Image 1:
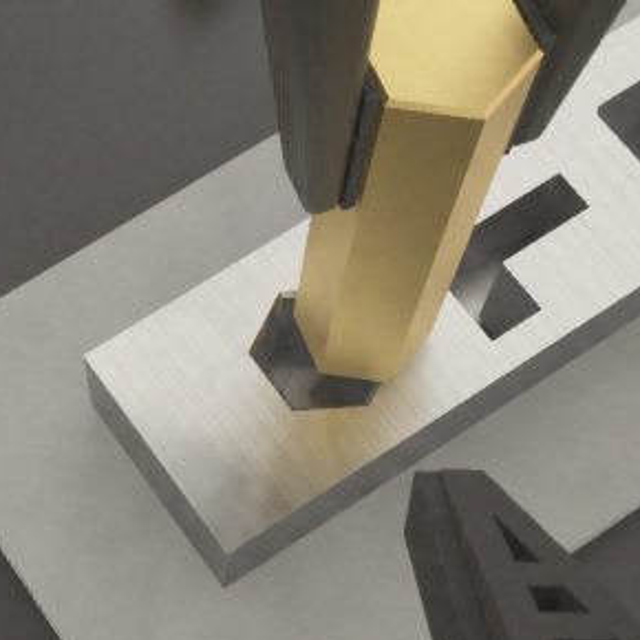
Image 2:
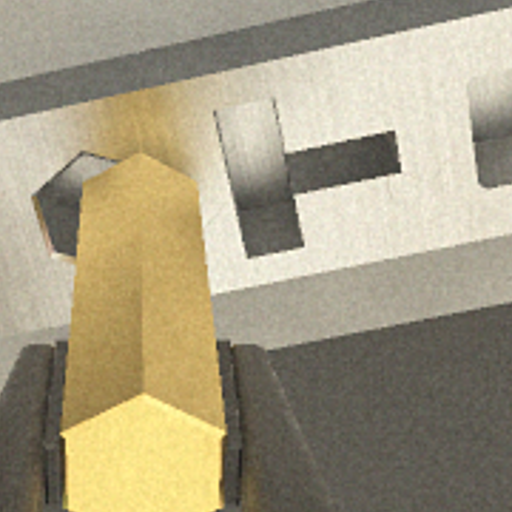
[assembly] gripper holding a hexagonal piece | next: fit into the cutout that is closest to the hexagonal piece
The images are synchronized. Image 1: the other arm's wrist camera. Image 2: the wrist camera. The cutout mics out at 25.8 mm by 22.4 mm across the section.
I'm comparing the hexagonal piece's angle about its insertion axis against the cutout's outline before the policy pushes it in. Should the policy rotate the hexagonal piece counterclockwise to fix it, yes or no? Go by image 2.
Yes.
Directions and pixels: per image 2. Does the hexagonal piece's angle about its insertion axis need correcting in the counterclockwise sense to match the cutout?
Yes.
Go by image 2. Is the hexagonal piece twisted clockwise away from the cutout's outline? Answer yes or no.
Yes
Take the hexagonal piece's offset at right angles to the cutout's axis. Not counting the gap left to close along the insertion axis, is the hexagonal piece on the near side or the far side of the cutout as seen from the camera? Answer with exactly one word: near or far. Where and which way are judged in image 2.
near
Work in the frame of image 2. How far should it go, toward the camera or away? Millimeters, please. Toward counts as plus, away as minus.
-1.7 mm
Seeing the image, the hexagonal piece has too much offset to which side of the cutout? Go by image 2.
The right
